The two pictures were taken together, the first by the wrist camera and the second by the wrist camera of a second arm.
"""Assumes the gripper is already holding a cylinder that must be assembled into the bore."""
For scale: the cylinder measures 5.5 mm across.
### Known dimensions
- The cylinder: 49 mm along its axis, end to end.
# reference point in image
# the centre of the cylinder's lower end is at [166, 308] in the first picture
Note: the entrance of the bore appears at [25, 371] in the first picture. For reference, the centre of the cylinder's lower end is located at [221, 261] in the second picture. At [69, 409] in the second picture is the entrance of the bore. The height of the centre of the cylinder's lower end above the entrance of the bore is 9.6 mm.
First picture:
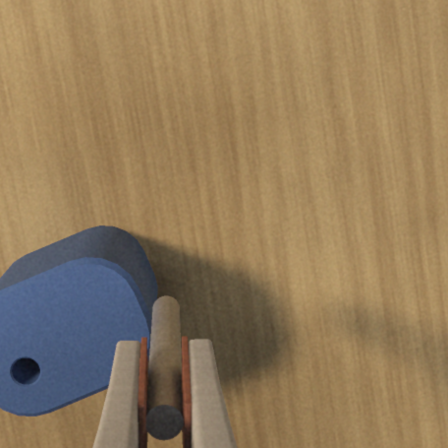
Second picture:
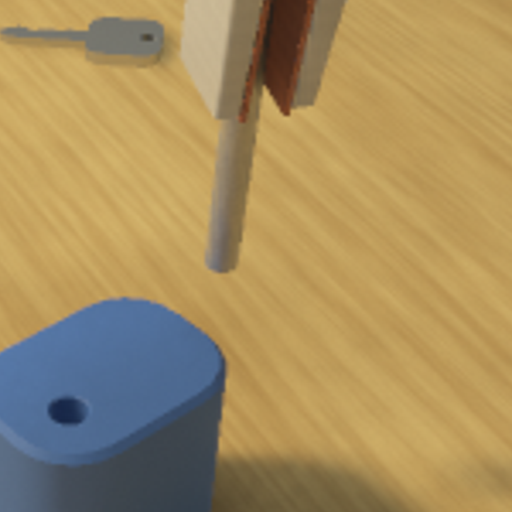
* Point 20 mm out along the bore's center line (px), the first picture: [7, 409]
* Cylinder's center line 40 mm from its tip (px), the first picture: [164, 394]
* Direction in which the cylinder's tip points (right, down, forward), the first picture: [-0.05, -0.17, 0.98]
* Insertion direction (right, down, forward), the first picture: [-0.05, -0.13, 0.99]
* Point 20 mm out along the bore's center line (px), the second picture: [69, 309]
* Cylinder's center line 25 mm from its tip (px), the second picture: [238, 132]
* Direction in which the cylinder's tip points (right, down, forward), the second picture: [-0.01, 0.69, 0.72]
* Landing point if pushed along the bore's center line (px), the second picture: [216, 307]
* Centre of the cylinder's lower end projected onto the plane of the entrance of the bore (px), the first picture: [166, 296]
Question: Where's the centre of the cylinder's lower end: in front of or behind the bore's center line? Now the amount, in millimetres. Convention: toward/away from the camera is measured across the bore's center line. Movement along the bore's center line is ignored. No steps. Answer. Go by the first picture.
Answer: In front, 25 mm
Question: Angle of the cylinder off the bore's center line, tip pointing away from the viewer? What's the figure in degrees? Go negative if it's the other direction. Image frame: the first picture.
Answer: -2
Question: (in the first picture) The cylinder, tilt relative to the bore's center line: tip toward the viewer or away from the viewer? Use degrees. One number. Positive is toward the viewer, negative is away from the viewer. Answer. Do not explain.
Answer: 2
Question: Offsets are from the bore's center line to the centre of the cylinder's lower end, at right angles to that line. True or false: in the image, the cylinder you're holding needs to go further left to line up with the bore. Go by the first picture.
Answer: True
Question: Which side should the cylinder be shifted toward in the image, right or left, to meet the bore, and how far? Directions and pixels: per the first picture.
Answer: Left, 25 mm
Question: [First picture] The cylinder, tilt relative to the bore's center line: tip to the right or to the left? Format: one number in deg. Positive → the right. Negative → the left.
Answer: -1
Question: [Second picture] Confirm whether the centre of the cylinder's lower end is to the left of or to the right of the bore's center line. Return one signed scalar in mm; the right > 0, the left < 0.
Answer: 23
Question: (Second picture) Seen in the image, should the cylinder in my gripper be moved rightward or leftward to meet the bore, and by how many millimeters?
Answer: Leftward, 23 mm
